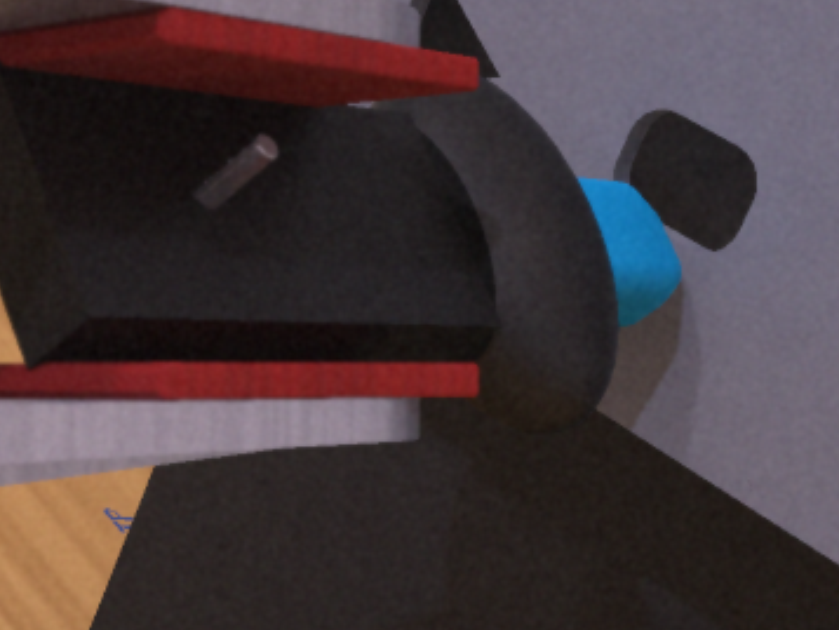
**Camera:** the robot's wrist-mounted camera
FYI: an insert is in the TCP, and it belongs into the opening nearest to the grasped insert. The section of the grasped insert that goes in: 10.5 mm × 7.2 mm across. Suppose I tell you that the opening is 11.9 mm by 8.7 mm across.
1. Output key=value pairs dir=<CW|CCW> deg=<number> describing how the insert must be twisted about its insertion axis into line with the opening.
dir=CCW deg=32.0
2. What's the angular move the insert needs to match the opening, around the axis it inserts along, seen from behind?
32.0 degrees counterclockwise
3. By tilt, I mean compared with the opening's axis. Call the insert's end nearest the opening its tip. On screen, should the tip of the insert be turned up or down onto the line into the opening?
up
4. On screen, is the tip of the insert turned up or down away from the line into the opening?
down
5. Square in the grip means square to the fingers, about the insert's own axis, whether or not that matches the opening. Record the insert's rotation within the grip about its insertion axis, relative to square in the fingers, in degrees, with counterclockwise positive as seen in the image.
+28.8°
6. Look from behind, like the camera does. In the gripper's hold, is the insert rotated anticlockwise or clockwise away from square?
It's rotated anticlockwise by 28.8 degrees.
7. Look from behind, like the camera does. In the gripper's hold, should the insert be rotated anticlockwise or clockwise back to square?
It should be rotated clockwise by 28.8 degrees.
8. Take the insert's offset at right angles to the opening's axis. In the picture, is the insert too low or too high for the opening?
It's too low in the picture.
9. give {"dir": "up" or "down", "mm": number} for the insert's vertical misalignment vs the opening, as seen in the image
{"dir": "down", "mm": 6}
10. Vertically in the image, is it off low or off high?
Low
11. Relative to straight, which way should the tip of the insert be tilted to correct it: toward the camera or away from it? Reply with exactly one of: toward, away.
away
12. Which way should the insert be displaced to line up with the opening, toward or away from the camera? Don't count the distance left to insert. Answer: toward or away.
toward
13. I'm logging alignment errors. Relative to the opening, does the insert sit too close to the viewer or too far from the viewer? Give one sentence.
It sits too far from the viewer.
